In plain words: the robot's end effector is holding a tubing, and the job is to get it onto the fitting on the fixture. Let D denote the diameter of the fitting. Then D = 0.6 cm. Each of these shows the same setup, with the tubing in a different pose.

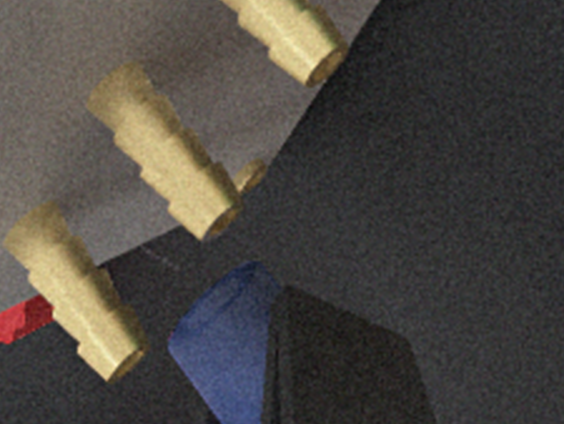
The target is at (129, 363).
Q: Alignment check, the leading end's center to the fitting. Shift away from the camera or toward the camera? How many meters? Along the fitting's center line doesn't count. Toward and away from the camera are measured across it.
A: toward, 0.0047 m
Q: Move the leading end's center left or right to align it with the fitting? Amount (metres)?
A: left, 0.0089 m
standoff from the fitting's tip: 0.0002 m

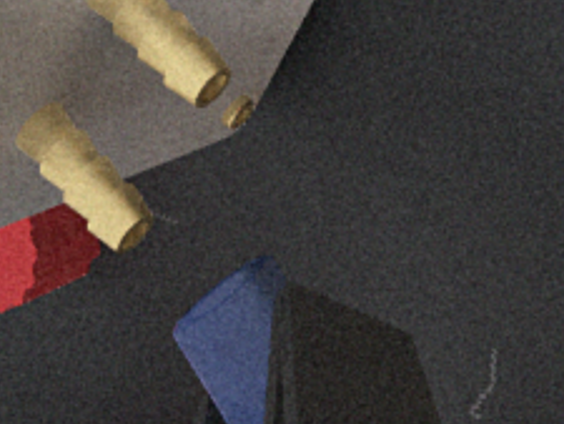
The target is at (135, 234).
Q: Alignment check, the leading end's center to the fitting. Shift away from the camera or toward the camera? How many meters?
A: away, 0.0020 m
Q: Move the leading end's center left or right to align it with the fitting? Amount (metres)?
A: left, 0.0023 m
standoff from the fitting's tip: 0.0108 m

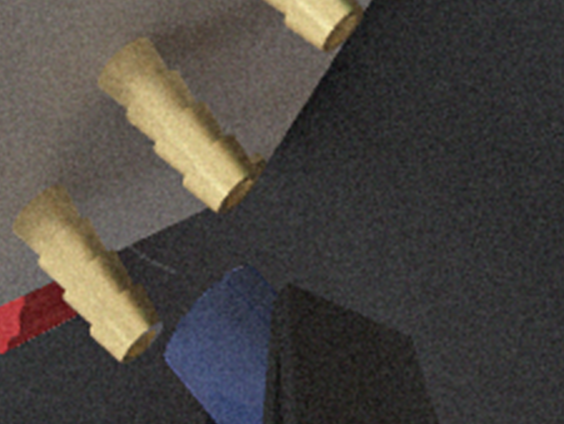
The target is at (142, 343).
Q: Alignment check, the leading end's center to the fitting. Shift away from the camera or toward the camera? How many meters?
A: toward, 0.0071 m
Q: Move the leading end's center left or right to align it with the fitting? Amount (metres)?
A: left, 0.0061 m
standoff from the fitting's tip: 0.0004 m

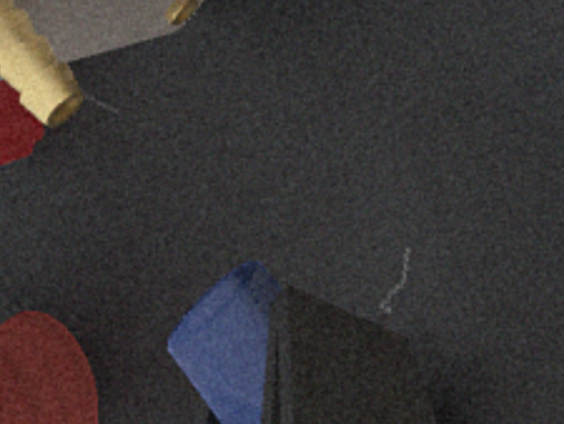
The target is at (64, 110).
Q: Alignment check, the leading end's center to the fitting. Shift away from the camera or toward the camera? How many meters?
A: 0.0000 m
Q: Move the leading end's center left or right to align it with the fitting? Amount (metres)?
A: 0.0000 m
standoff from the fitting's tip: 0.0246 m

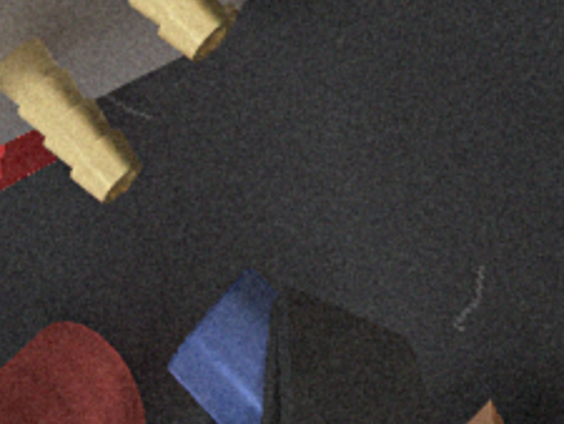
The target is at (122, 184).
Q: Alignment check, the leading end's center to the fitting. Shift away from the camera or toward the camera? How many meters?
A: toward, 0.0088 m
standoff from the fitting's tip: 0.0123 m

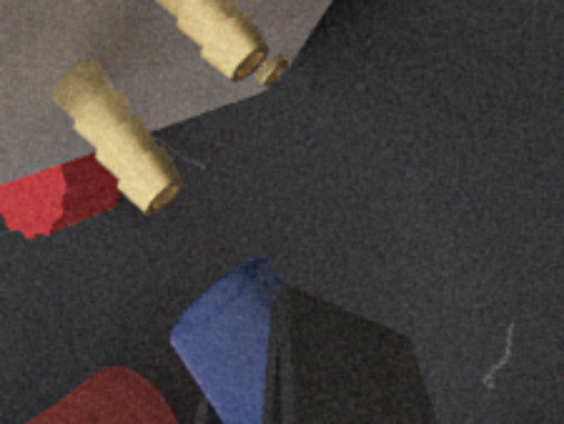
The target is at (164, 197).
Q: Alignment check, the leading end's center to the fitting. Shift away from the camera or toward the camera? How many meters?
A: away, 0.0014 m
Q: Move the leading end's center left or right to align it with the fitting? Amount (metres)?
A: right, 0.0017 m
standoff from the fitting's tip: 0.0111 m

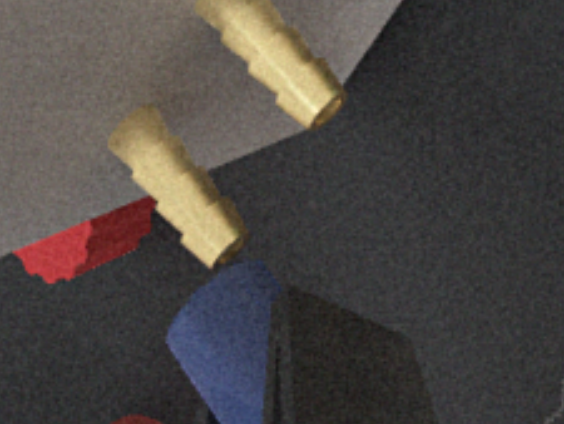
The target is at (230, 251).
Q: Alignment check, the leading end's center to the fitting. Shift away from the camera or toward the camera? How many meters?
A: toward, 0.0034 m
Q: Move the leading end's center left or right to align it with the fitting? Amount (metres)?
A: right, 0.0039 m
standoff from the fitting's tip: 0.0015 m

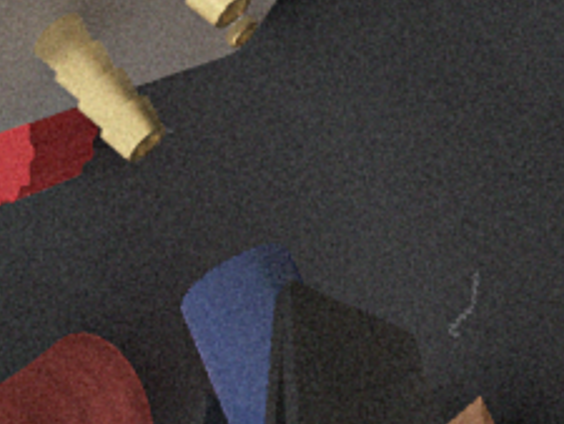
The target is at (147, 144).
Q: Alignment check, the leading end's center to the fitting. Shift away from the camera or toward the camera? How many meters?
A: away, 0.0003 m
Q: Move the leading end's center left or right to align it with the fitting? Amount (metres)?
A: right, 0.0015 m
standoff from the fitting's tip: 0.0155 m
